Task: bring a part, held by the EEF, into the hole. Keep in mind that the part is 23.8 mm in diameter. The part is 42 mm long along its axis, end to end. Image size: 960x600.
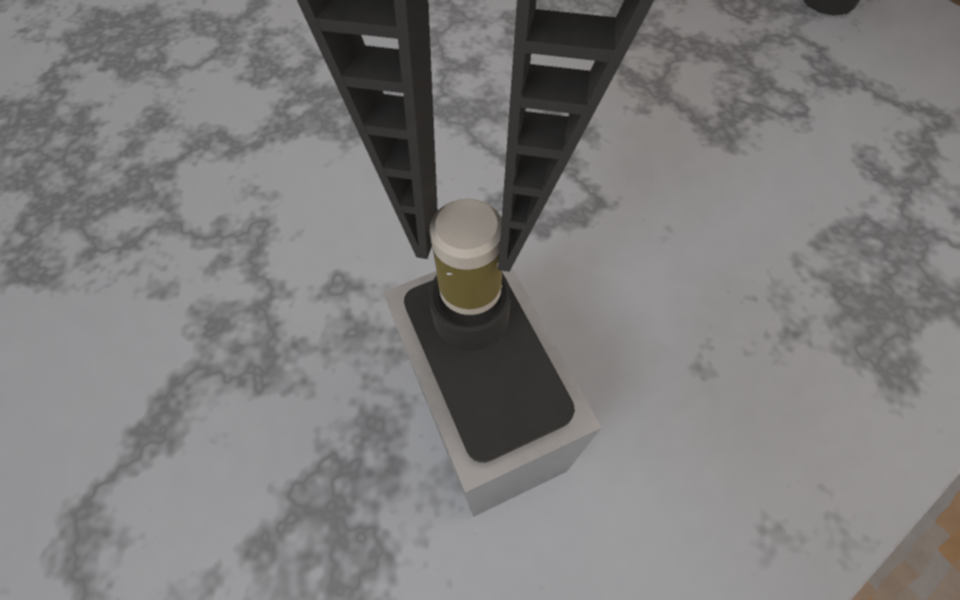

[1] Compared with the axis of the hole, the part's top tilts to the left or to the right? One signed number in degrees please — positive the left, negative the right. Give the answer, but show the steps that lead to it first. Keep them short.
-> Bottom at x=470, y=289
30 mm back along its center line: x=467, y=245
If it were straight, that would be at x=467, y=247
The difference has a component of 0.3 px to the right
At about 2.95 px/mm, that's 0.3 / 2.95 = 0.1 mm
Its top leans asin(0.1 / 30) = 0° that way
So: 0
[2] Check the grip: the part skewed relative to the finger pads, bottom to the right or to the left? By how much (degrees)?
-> 0 degrees
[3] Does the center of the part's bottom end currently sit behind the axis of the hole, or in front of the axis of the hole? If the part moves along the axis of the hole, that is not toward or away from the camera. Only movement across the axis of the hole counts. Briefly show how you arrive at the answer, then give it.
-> Bottom at x=470, y=289, hole at x=469, y=293
Gap along the axis ≈ 5.4 mm
Pushed straight in, it lands at x=471, y=296
Its miss has a component of 2.9 px toward the viewer
Scale that way ≈ 2.21 px/mm
Offset = 2.9 / 2.21 = 1.3 mm
So: In front
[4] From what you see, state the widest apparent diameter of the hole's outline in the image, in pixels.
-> 64 px
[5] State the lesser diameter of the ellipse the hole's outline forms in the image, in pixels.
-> 56 px
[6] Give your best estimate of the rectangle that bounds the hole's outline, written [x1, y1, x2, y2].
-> [437, 266, 501, 322]
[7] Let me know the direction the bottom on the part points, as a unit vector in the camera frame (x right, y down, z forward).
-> [0.02, 0.48, 0.88]
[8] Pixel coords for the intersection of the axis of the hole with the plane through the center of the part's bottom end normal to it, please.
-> x=469, y=287
